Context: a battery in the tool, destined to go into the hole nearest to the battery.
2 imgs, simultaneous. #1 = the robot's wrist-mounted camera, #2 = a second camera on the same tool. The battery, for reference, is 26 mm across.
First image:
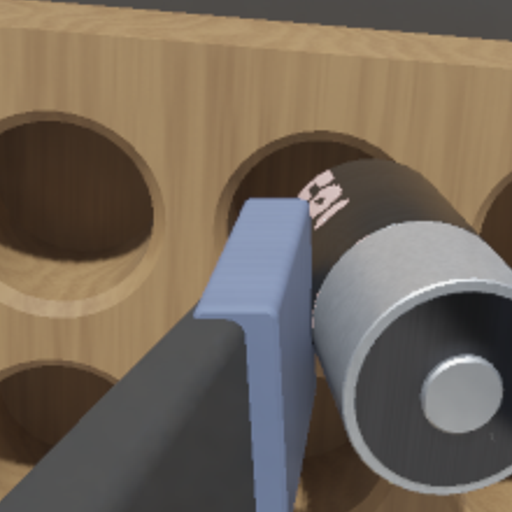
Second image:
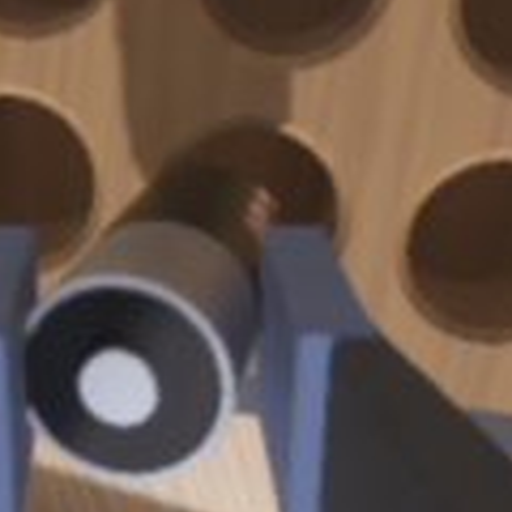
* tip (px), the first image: (367, 243)
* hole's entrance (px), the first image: (320, 233)
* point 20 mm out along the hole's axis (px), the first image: (325, 280)
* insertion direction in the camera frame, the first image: [-0.12, -0.36, 0.93]
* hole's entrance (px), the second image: (249, 216)
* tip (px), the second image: (204, 245)
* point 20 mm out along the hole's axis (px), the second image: (246, 257)
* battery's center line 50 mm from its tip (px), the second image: (120, 384)
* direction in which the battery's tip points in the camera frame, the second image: [0.24, -0.36, 0.90]
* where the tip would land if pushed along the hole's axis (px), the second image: (208, 225)
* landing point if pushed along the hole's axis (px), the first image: (362, 221)

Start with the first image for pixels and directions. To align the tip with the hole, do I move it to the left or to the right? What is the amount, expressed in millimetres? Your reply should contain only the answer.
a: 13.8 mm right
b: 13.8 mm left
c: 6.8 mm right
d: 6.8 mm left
d

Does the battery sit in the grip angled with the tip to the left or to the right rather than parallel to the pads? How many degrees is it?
left, 14°

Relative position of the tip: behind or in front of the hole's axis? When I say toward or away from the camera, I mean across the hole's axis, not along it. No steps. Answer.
in front

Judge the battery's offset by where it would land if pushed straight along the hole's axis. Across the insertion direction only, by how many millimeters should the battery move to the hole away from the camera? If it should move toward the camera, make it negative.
+0.8 mm

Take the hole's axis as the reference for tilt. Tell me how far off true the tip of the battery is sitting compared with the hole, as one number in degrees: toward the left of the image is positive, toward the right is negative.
7°
